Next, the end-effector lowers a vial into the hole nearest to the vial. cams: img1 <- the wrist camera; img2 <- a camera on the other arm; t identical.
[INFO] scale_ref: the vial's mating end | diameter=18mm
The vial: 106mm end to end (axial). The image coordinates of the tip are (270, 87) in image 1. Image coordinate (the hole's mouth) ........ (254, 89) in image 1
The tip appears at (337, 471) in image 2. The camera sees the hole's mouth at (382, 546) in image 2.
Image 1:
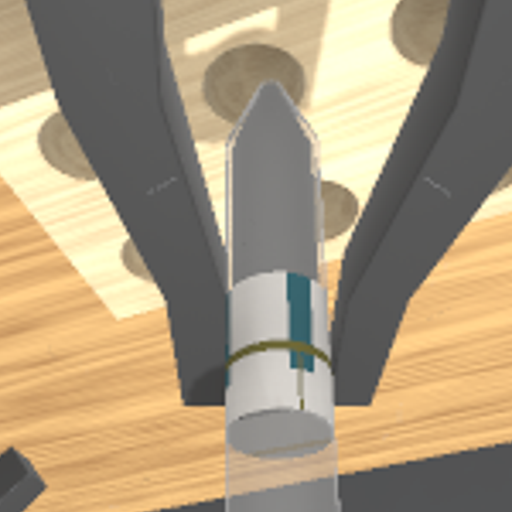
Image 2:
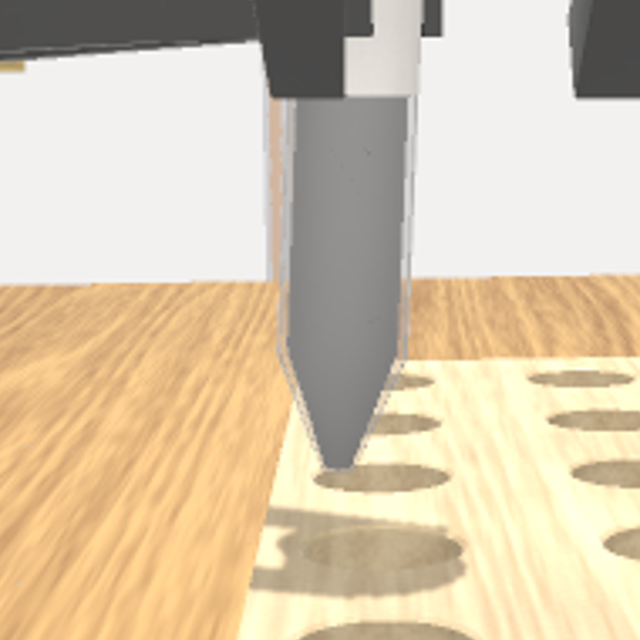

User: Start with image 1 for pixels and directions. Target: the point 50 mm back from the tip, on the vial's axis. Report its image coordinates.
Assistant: (275, 290)
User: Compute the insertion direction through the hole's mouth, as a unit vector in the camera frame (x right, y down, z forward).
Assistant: [0.00, -0.84, 0.54]
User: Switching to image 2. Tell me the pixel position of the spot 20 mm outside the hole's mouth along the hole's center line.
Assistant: (379, 399)
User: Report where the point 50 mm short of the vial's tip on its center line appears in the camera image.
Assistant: (351, 110)
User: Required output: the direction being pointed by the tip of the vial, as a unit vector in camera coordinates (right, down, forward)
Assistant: [-0.04, 1.00, 0.08]
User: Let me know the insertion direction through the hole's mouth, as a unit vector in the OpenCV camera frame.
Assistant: [0.02, 1.00, 0.04]
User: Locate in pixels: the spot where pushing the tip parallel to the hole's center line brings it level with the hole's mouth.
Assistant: (338, 535)
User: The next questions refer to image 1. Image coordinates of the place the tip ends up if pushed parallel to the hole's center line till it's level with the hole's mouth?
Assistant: (269, 58)
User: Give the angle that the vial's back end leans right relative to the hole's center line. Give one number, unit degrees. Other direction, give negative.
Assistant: -1
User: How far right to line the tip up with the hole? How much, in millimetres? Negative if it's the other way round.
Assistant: -3.3
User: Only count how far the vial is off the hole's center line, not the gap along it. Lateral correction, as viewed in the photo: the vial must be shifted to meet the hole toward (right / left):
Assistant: Left
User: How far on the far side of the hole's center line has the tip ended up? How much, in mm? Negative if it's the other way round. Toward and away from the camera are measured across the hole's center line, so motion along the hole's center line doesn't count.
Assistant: -7.5
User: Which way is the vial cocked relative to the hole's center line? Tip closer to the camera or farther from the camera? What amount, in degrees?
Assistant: Closer, 4°
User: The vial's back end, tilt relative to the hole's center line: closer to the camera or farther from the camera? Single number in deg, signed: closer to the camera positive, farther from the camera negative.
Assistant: -4
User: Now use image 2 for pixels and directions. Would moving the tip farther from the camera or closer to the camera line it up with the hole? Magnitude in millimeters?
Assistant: Closer, 5.6 mm
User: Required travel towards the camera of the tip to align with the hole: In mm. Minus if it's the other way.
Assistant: +5.6
